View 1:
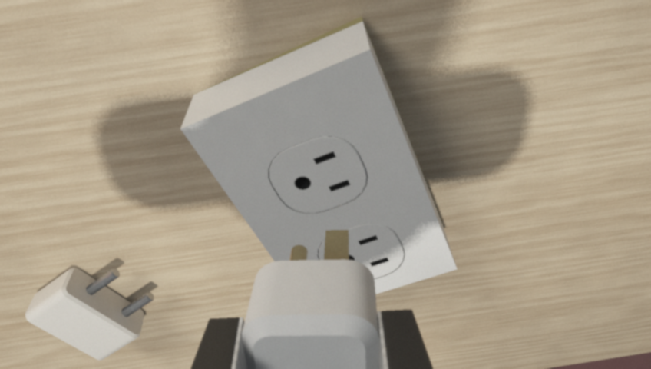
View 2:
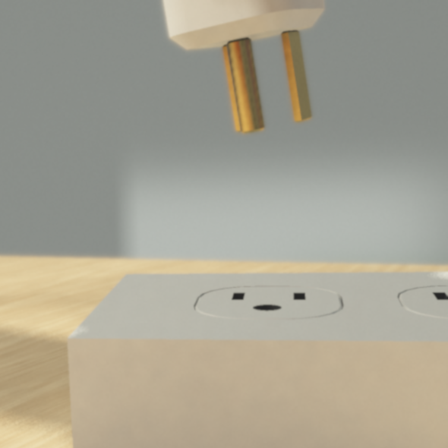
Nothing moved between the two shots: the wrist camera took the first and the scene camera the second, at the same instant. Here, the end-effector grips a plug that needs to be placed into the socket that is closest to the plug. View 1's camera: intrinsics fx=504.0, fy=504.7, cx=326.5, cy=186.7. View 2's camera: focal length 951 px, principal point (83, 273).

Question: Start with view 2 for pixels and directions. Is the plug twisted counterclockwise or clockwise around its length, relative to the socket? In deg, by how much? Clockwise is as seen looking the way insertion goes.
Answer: 20.4° clockwise
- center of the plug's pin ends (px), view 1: (320, 250)
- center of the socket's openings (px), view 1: (318, 177)
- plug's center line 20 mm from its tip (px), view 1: (316, 298)
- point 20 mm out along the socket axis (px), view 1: (319, 215)
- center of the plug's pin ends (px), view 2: (264, 128)
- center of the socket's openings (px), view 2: (268, 301)
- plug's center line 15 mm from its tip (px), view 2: (252, 53)
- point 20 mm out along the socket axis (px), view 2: (266, 205)
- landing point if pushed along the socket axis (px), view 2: (266, 301)
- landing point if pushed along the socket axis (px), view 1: (318, 176)
